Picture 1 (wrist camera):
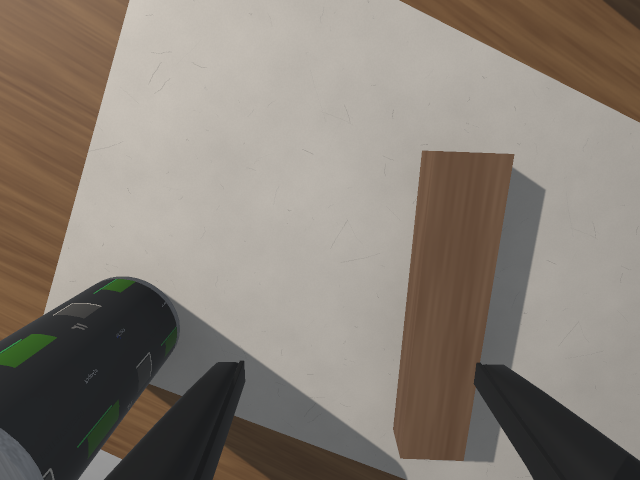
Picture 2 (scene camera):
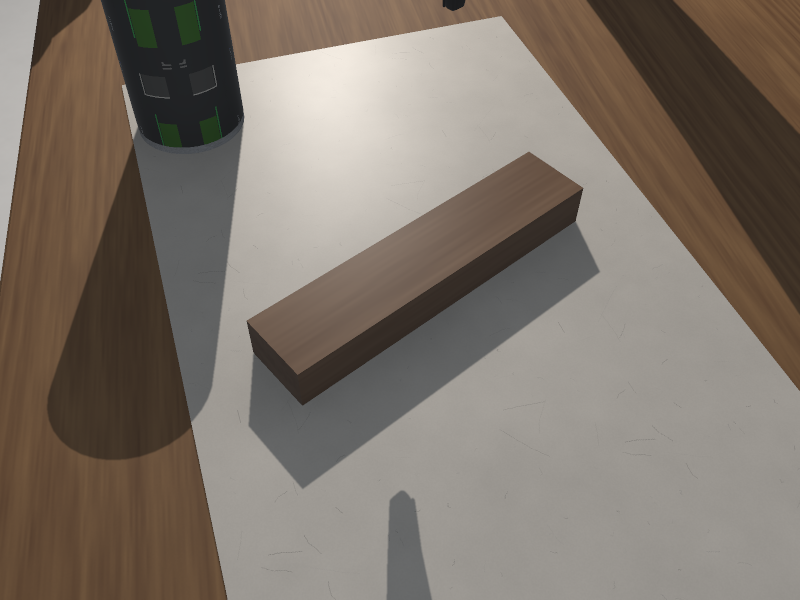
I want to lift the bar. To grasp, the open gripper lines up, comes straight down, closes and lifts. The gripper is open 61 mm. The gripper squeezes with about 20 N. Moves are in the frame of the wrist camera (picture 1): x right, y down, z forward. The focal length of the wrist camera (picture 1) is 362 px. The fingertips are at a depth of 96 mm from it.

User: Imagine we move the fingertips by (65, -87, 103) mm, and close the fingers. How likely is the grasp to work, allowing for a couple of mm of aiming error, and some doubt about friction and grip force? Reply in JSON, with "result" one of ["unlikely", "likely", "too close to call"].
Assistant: {"result": "too close to call"}

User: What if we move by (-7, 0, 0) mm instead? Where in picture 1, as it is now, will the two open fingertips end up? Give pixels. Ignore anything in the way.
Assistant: (217, 370) and (447, 372)
